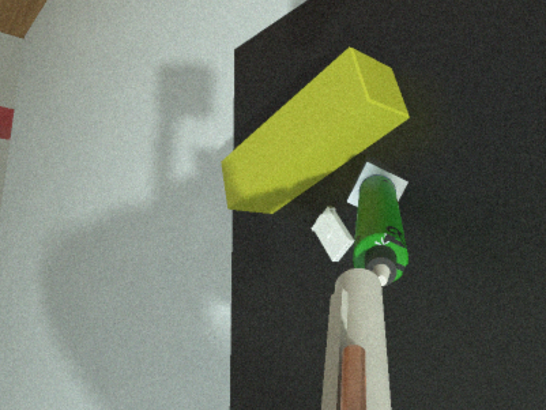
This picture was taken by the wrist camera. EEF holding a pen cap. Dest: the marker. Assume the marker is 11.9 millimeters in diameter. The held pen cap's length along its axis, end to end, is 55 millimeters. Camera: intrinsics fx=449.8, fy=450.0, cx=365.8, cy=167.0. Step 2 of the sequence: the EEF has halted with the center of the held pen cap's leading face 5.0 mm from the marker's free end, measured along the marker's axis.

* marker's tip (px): [381, 280]
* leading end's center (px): [358, 287]
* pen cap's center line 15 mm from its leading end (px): [358, 320]
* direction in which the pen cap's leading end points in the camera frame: [-0.02, -0.38, 0.92]
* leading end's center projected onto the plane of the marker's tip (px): [358, 279]
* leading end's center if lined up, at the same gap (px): [381, 288]
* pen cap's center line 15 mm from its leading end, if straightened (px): [356, 313]
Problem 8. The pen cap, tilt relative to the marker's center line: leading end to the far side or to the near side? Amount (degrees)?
near side, 9.4 degrees
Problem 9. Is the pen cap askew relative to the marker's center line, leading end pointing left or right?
left
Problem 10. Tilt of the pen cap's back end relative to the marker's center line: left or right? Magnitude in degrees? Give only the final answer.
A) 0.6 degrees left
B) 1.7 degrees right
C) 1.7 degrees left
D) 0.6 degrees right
B
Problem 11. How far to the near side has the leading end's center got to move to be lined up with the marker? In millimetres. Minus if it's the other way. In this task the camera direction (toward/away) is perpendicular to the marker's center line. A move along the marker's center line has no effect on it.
-0.4
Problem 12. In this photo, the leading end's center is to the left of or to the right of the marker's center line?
left
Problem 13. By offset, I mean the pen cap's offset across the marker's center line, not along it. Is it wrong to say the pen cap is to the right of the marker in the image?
Yes
